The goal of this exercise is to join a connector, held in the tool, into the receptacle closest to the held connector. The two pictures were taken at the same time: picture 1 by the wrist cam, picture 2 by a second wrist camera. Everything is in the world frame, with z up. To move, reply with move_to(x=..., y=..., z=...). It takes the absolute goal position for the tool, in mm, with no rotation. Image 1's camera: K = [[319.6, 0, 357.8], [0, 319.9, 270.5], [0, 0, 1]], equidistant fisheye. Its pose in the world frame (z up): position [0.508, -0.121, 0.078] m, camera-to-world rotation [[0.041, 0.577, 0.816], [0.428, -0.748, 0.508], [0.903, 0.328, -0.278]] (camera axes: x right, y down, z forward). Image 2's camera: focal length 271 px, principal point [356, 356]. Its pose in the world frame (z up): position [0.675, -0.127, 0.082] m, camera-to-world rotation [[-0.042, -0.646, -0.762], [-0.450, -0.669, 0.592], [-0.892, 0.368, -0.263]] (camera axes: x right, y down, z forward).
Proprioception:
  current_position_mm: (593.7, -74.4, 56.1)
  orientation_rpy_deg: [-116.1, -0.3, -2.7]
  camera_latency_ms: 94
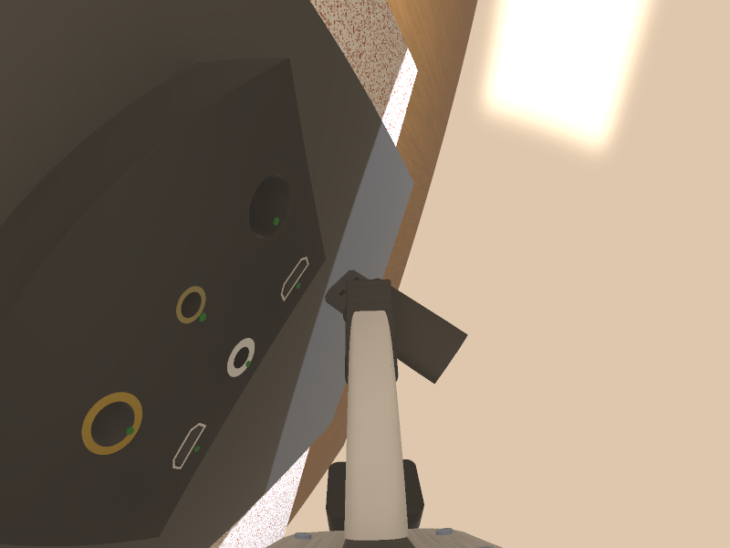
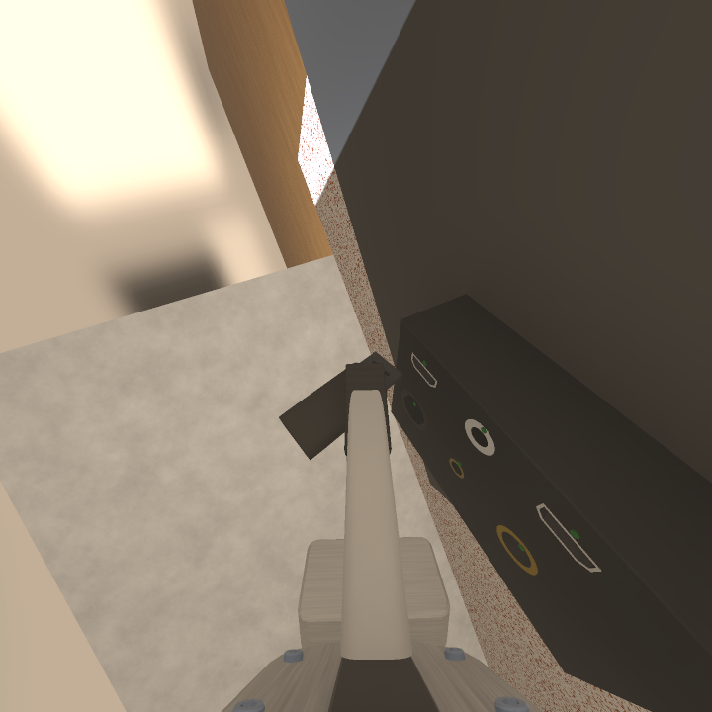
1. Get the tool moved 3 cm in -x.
move_to(x=563.7, y=-74.4, z=56.1)
